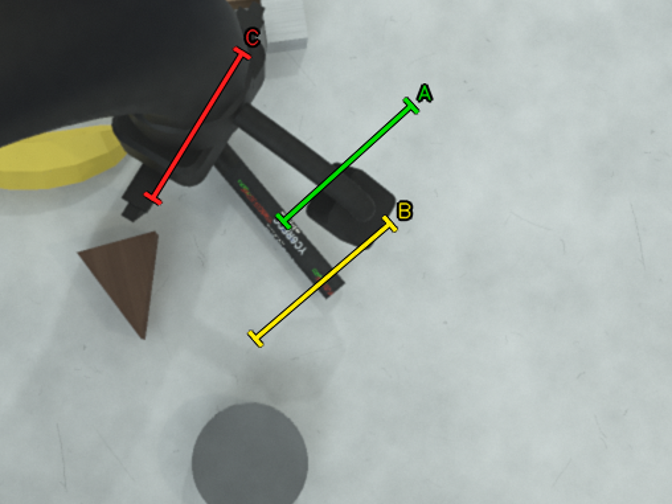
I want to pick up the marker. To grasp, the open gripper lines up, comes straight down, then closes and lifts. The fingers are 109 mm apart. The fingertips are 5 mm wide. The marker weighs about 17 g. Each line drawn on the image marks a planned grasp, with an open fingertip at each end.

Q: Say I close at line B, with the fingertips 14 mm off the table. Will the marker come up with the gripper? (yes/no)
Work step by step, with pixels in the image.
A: Open fingertips: (255, 338) and (389, 223)
Way in: clear.
The fingers overlap it by 2 mm from their tips.
They meet a corner or a slope.
That's too steep for friction to hold.
Answer: no
